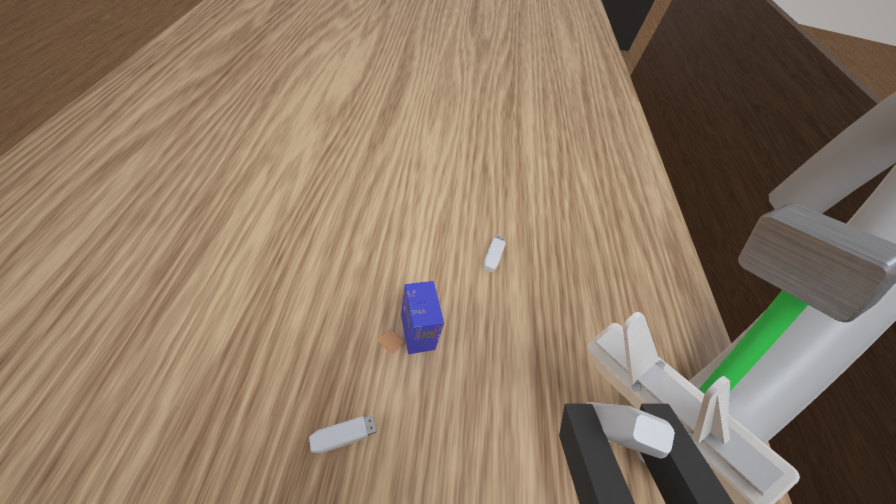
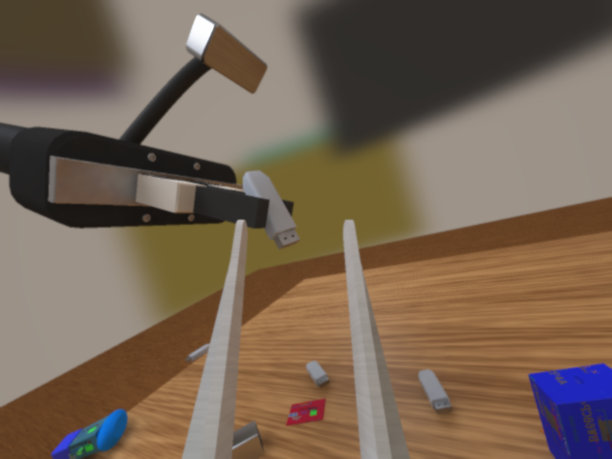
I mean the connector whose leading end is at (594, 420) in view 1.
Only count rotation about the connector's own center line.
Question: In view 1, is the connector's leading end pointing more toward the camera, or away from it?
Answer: away
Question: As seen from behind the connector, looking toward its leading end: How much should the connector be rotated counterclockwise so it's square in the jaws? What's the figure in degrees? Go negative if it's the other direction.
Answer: 22
